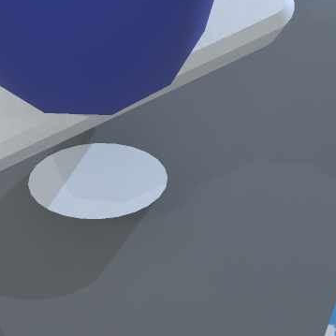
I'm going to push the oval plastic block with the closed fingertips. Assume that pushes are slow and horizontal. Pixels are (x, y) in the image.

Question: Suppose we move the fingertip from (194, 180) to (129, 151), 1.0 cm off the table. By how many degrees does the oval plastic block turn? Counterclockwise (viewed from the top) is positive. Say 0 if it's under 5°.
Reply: 25
